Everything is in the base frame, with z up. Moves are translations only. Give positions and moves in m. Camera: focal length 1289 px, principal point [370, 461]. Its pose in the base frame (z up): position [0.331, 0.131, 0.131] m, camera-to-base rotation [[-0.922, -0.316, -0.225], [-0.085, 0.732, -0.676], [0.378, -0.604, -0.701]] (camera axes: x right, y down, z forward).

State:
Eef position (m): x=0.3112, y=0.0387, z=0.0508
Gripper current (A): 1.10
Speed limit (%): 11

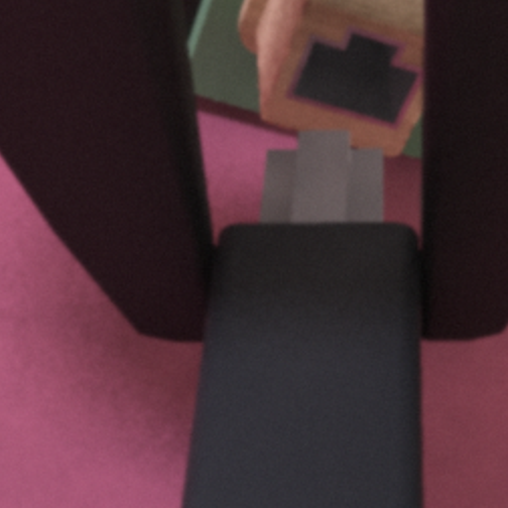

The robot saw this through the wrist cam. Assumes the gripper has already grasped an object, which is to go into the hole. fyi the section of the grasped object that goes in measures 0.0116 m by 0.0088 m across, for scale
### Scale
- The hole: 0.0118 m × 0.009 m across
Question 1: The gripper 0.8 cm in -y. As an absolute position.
x=0.3112, y=0.0307, z=0.0508
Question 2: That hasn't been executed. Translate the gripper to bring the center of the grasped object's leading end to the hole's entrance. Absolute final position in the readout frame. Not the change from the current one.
x=0.3107, y=0.0269, z=0.0547
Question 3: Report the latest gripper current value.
1.10 A
